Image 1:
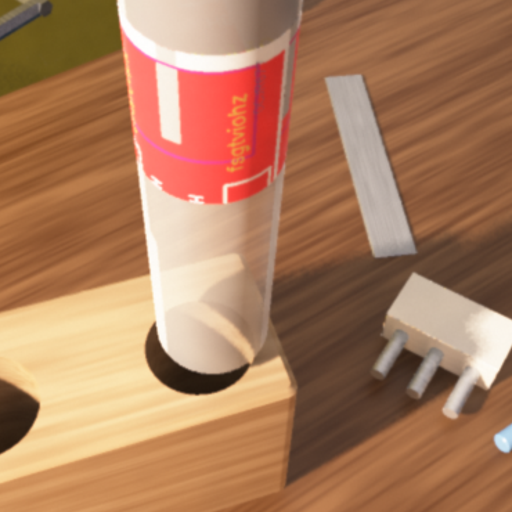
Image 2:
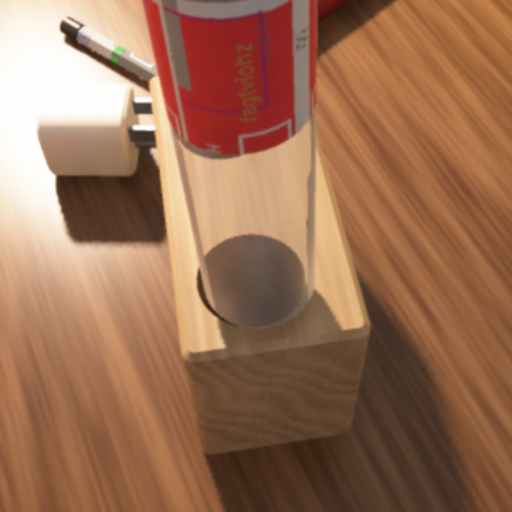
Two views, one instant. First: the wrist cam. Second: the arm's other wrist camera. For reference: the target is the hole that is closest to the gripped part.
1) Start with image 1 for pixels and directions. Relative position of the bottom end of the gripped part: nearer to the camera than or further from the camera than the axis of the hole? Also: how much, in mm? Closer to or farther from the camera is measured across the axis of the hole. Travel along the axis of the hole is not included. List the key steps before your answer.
Image 1: lower end at [212, 326], hole at [199, 346]
Image 2: lower end at [259, 281], hole at [250, 278]
Let g be the gap along the axis, d the offset away from image 1's camera, and s the offset to the right in image 1
s ≈ 3.3 mm
In image 1 it looks 4.2 mm out along the axis: 0.51 g + 0.86 d - 0.01 s = 4.2
In image 2 it looks 1.9 mm across the axis (right is positive): 0.99 d - 0.12 s = 1.9
Solving: g = 4.4 mm, d = 2.3 mm
Answer: 2.3 mm further
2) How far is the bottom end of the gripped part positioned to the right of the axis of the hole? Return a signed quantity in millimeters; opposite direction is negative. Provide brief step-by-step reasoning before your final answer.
Lower end at [212, 326], hole at [199, 346]
Gap along the axis ≈ 4.4 mm
Pushed straight in, it lands at [213, 336]
Its miss has a component of 14.1 px to the right
Scale that way ≈ 4.28 px/mm
Offset = 14.1 / 4.28 = 3.3 mm
Answer: +3.3
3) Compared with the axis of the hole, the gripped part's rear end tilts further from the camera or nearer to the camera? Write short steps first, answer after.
If it were straight, the gripped part would be seen about 32° from end-on
It's seen about 30° from end-on
Its rear end leans 32 - 30 = 2° nearer to the camera, so its lower end points further from the camera
Answer: nearer
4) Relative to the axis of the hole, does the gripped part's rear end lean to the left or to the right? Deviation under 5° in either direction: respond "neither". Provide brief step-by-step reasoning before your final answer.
Lower end at [212, 326]
50 mm back along its center line: [212, 186]
If it were straight, that would be at [205, 178]
The difference has a component of 6.1 px to the right
At about 5.57 px/mm, that's 6.1 / 5.57 = 1.1 mm
Its rear end leans asin(1.1 / 50) = 1° that way, so its lower end points to the left
Answer: neither
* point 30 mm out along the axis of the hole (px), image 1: [194, 270]
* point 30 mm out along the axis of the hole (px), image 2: [247, 201]
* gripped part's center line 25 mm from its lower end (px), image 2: [252, 218]
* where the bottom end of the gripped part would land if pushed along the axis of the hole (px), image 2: [259, 291]
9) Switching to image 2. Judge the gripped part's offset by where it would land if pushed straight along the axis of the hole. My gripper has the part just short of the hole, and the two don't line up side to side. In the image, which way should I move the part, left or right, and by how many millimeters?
Left, 2.0 mm
